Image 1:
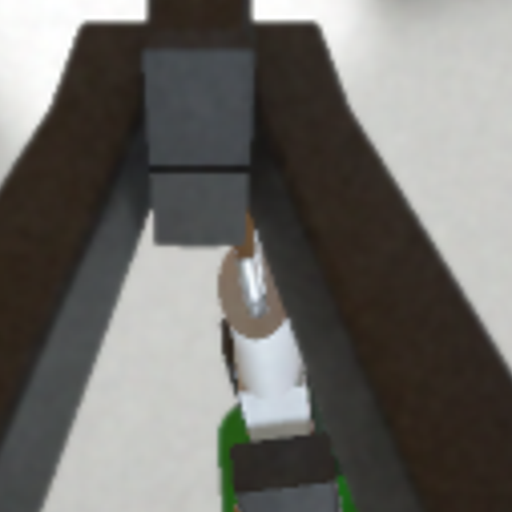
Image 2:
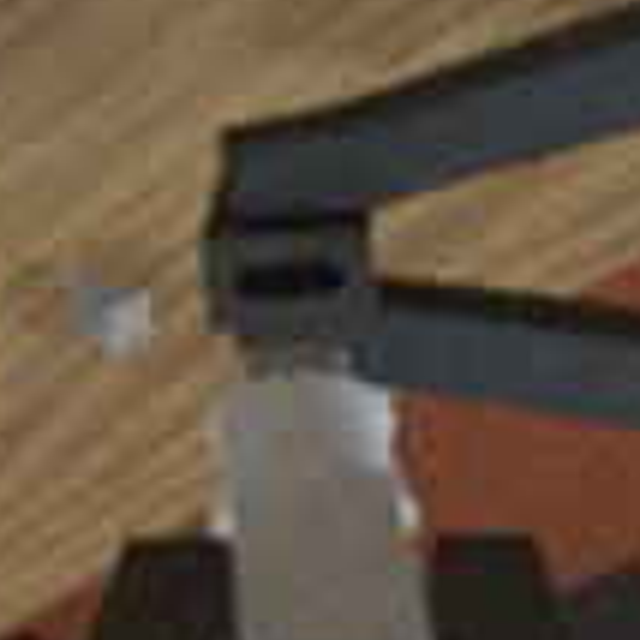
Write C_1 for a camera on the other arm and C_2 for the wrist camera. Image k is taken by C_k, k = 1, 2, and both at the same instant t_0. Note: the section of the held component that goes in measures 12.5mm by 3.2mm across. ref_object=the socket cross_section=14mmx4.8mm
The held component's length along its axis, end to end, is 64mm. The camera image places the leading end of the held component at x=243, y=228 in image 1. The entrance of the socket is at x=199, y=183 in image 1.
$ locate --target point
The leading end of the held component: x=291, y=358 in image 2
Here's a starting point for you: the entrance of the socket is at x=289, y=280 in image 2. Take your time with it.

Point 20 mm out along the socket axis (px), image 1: x=199, y=262
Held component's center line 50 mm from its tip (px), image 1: x=275, y=392
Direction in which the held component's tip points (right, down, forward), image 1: [-0.15, -0.74, -0.66]
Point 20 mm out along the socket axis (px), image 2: x=286, y=329
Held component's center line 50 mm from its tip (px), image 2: x=325, y=613
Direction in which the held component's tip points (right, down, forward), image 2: [-0.07, -0.61, 0.79]
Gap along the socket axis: 11.0 mm
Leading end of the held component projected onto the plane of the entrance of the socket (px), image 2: x=292, y=329
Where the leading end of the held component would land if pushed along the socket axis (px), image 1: x=245, y=183
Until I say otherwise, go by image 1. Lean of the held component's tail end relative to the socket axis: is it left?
No
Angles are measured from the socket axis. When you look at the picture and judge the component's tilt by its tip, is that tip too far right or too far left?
The tip is too far left.
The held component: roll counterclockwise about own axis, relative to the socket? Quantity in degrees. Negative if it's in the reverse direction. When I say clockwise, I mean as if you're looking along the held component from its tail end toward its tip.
-3
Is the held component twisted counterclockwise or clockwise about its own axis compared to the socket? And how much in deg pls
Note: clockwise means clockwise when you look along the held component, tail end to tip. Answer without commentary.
Clockwise, 3°
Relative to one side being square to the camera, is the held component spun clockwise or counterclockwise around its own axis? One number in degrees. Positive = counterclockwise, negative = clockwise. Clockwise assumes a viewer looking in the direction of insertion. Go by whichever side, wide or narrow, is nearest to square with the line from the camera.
+5
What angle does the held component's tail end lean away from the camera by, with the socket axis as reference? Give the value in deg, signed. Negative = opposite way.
-3
